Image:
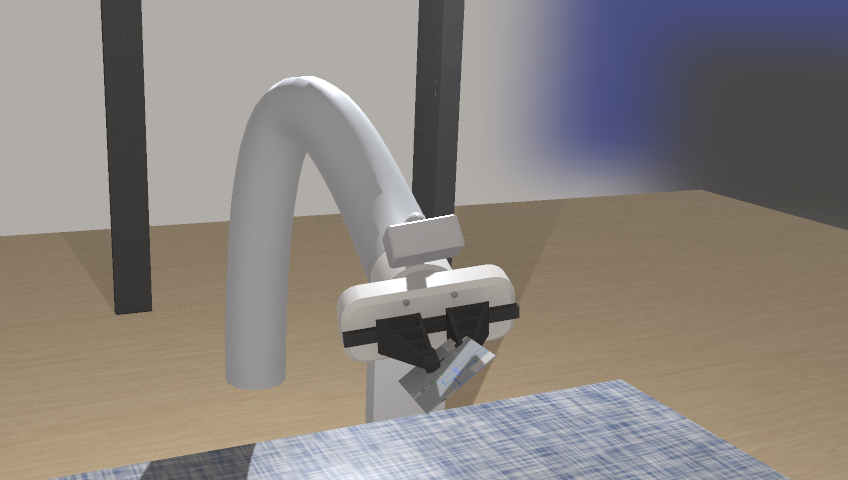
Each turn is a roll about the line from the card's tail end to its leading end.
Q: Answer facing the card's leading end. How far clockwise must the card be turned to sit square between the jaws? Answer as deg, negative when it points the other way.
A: 30.2
